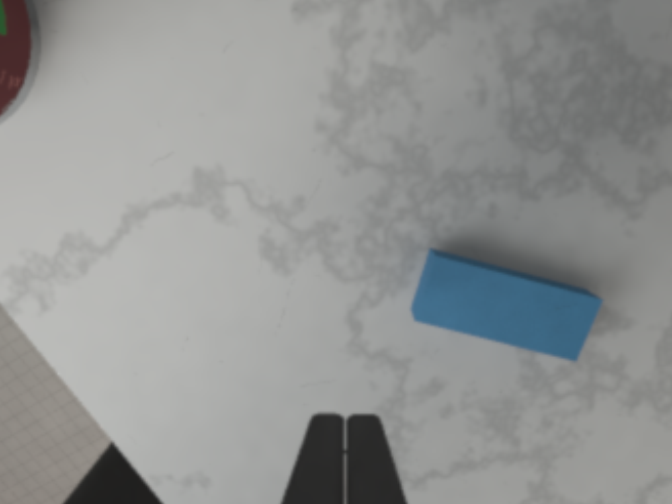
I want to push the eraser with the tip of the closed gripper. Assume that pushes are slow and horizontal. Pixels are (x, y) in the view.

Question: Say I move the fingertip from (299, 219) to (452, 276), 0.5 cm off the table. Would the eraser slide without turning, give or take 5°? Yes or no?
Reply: Yes
